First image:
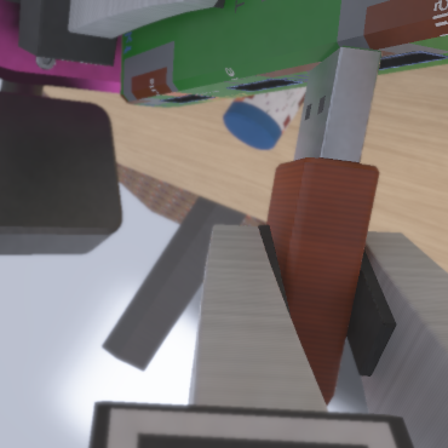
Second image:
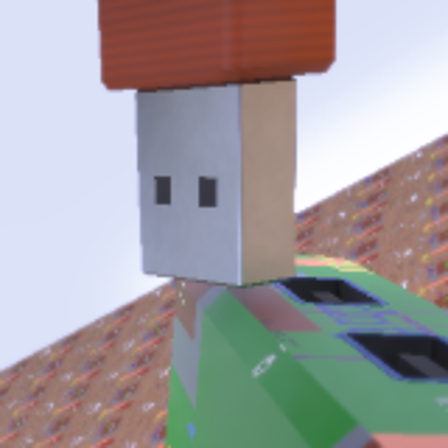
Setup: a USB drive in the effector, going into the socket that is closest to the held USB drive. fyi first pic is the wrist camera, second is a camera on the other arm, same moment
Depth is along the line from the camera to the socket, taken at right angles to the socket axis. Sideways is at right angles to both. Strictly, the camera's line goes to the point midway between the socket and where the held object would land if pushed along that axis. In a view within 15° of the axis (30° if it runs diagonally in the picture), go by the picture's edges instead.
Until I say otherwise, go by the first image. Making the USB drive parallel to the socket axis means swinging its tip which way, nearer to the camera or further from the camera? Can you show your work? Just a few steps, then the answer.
If it were straight, the USB drive would be seen about 80° from end-on
It's seen about 76° from end-on
Its rear end leans 80 - 76 = 4° nearer to the camera, so its tip points further from the camera
So: Nearer
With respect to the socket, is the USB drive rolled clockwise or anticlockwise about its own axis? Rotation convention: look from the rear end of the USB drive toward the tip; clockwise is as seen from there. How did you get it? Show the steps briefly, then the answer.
Across its tip, its midline runs from (323, 58) to (361, 63)
Matched to the socket, that would run from (328, 56) to (356, 65)
So it's rolled about 27° anticlockwise
So: Anticlockwise
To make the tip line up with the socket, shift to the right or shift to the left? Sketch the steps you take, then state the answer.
Tip at (342, 60), socket at (386, 62)
Gap along the axis ≈ 0.7 mm
Pushed straight in, it lands at (343, 54)
Its miss has a component of 44.6 px to the left
Scale that way ≈ 9.02 px/mm
Offset = 44.6 / 9.02 = 4.9 mm
So: Right
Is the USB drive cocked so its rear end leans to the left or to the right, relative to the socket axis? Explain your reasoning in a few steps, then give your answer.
Tip at (342, 60)
30 mm back along its center line: (296, 310)
If it were straight, that would be at (313, 309)
The difference has a component of 16.6 px to the left
At about 8.22 px/mm, that's 16.6 / 8.22 = 2.0 mm
Its rear end leans asin(2.0 / 30) = 4° that way, so its tip points to the right
So: Left
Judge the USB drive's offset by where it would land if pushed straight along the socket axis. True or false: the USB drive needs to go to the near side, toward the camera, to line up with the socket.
False
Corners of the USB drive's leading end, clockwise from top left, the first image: (308, 70), (341, 44), (383, 49), (343, 74)
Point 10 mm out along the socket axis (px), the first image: (375, 146)
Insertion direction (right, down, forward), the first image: [0.04, -0.98, -0.22]
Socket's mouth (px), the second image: (323, 290)
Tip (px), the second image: (214, 277)
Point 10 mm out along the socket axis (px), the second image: (341, 130)
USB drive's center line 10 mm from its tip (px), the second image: (212, 116)
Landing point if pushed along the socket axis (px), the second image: (214, 287)
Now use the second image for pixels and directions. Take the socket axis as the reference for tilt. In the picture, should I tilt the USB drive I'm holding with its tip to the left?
Yes
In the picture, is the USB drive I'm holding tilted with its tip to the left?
No
